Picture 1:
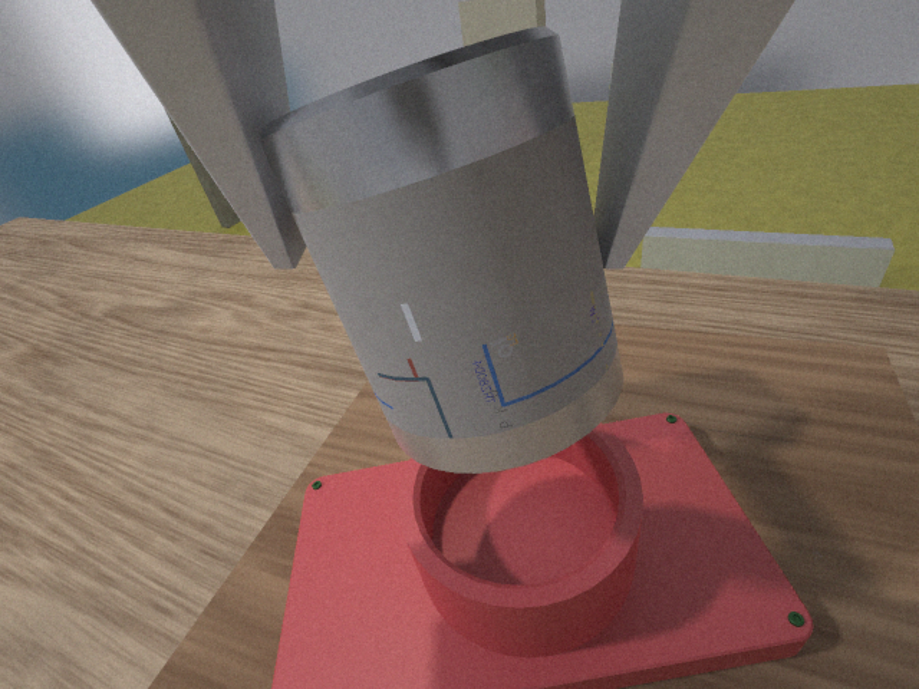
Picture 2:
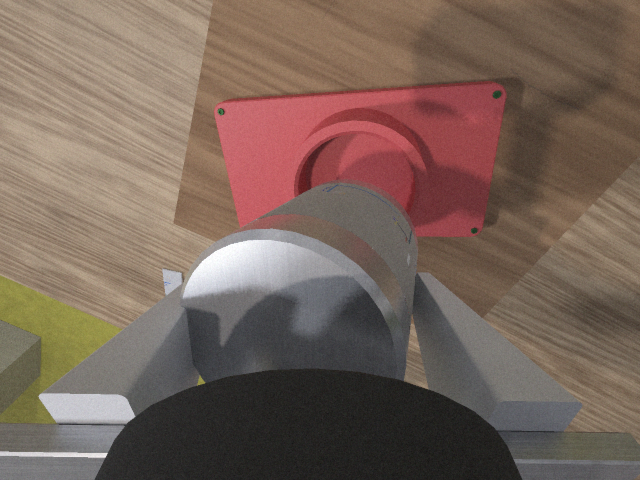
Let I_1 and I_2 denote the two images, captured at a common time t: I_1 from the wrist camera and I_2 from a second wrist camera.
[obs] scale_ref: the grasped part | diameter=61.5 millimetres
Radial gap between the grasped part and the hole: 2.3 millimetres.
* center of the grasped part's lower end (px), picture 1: (504, 395)
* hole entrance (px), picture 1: (515, 482)
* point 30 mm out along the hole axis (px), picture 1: (507, 421)
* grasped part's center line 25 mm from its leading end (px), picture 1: (478, 313)
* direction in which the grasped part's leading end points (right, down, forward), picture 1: [0.30, 0.85, 0.43]
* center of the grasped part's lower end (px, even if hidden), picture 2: (348, 246)
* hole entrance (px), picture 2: (354, 194)
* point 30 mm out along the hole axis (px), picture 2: (350, 218)
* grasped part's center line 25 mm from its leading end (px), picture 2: (333, 267)
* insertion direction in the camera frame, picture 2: [0.15, -0.51, 0.85]
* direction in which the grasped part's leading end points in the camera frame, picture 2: [0.30, -0.31, 0.90]
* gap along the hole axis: 46.2 mm
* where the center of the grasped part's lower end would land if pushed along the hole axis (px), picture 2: (354, 203)
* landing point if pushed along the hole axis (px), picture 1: (518, 497)

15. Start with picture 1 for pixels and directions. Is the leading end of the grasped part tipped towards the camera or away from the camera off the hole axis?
towards

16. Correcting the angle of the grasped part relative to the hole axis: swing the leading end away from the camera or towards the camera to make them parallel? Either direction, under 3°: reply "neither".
away

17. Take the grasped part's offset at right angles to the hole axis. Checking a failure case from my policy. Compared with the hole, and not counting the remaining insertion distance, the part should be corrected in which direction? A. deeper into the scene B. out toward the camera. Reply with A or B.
A

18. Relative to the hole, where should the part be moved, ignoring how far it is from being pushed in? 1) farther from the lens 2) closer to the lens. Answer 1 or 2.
1

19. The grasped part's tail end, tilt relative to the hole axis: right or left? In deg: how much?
9° left

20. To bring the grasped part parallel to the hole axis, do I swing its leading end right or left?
left
